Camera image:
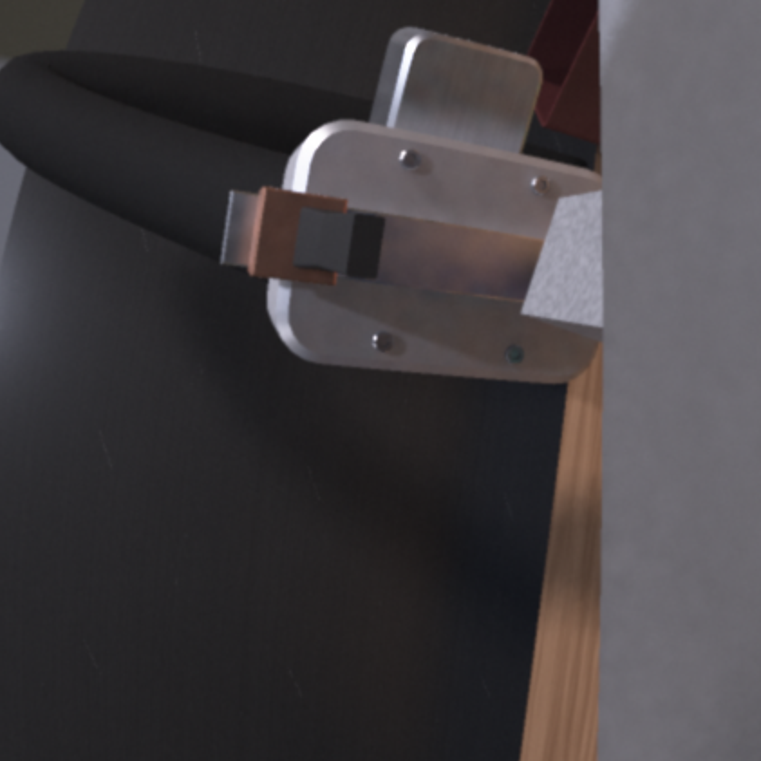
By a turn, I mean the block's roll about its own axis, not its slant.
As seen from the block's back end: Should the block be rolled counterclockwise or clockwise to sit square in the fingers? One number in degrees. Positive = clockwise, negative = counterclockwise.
-20
